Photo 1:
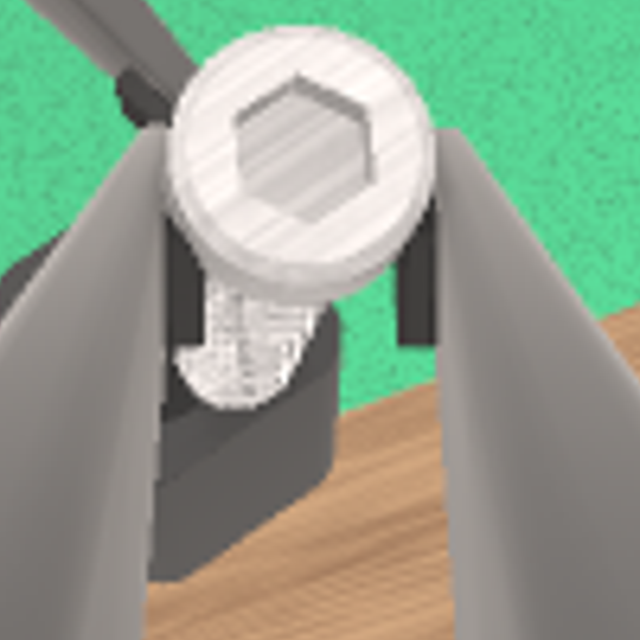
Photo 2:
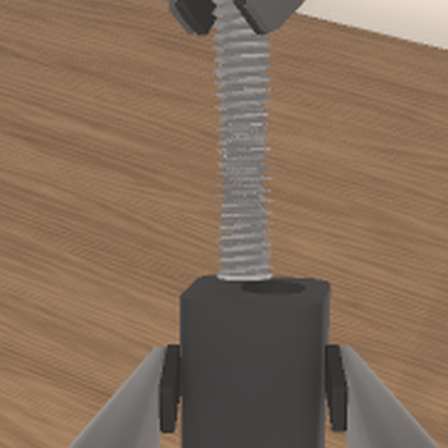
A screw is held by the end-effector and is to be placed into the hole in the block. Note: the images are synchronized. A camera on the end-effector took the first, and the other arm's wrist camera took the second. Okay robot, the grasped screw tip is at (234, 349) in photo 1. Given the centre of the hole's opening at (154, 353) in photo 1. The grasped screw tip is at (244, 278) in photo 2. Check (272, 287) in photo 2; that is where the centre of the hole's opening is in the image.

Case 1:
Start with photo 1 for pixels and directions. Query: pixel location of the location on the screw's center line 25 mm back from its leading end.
(256, 286)
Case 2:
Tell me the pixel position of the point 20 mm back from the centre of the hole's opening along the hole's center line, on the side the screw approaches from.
(139, 289)
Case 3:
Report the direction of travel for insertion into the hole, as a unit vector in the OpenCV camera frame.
[-0.02, 0.29, 0.96]
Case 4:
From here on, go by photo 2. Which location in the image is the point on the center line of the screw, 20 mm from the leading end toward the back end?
(243, 160)
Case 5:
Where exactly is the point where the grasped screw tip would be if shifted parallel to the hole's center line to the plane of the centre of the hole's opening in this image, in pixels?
(244, 281)
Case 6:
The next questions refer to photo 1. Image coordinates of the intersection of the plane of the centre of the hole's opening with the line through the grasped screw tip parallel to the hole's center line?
(235, 351)
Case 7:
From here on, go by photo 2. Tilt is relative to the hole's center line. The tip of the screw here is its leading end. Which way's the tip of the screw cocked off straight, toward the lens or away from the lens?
Toward
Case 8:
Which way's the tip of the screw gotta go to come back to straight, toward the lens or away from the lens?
Away
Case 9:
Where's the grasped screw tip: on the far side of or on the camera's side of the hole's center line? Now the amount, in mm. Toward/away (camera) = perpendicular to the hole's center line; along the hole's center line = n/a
4.4 mm to the far side
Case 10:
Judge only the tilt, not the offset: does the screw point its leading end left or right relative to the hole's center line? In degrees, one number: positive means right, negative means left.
+1
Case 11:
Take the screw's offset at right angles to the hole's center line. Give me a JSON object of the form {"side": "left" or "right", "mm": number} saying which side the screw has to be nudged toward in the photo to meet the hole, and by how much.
{"side": "right", "mm": 4.8}
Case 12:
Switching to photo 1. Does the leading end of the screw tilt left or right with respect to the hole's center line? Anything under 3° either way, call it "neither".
left
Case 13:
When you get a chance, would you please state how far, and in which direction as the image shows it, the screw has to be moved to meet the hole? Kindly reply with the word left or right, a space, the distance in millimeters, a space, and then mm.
left 6.5 mm
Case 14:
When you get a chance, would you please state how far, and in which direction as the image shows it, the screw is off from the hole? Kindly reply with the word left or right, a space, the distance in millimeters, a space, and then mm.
right 6.5 mm
